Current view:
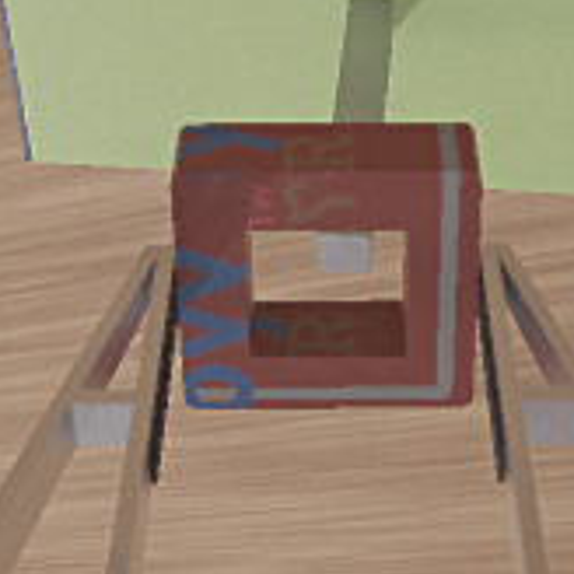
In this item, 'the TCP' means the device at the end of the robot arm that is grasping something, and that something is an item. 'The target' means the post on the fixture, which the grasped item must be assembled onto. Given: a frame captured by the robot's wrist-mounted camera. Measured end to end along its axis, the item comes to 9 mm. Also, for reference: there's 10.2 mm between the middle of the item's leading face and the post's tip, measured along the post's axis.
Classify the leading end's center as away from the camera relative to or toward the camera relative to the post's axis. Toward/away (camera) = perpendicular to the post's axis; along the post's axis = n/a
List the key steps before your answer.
Leading end at (327,240), post at (343,253)
Gap along the axis ≈ 10.2 mm
Pushed straight on, it lands at (335,175)
Its miss has a component of 76.4 px toward the camera
Scale that way ≈ 5.7 px/mm
Offset = 76.4 / 5.7 = 13.4 mm
So: toward
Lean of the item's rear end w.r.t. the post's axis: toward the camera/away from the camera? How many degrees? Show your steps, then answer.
If it were straight, the item would be seen about 48° from end-on
It's seen about 38° from end-on
Its rear end leans 48 - 38 = 10° toward the camera, so its leading end points away from the camera
So: toward, 10 degrees
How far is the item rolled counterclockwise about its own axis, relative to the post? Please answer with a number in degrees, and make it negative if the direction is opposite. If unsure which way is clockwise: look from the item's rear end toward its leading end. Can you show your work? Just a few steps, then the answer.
Across its leading end, its midline runs from (184,241) to (470,239)
Matched to the post, that would run from (184,241) to (470,239)
So it's rolled about 0°
So: 0
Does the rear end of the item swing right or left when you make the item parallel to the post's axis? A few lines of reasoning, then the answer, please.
Leading end at (327,240)
10 mm back along its center line: (327,299)
If it were straight, that would be at (318,310)
The difference has a component of 7.6 px right
At about 9.26 px/mm, that's 7.6 / 9.26 = 0.8 mm
Its rear end leans asin(0.8 / 10) = 5° that way, so its leading end points left
So: left
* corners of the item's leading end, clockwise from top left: (176,121), (475,120), (466,350), (190,351)
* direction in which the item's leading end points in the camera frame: [0.00, -0.45, 0.89]
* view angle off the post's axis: 49 degrees
